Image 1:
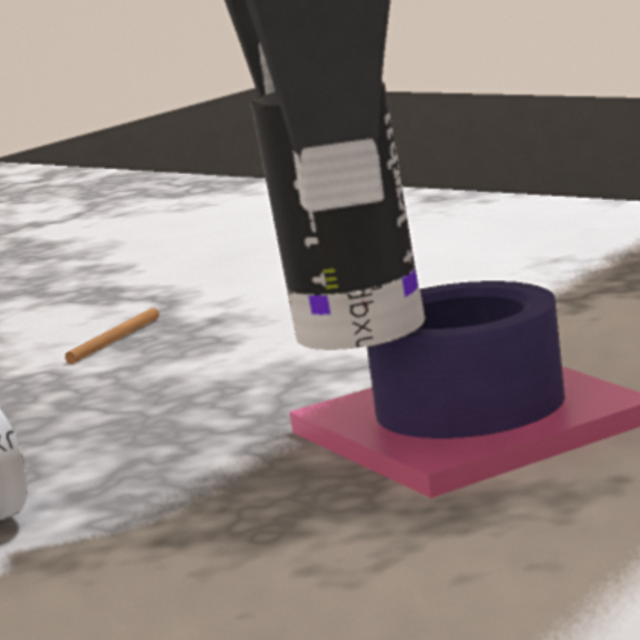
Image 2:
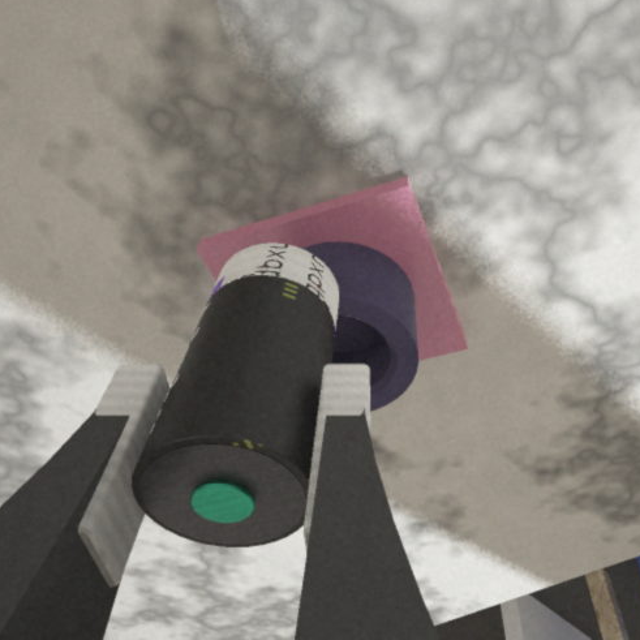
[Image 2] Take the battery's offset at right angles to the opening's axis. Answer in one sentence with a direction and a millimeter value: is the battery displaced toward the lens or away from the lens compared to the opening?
It is displaced 25.9 mm toward the lens.
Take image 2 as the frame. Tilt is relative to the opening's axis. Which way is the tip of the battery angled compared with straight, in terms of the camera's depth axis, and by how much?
Away from the camera, 2°
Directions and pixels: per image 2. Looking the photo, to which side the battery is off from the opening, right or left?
Left
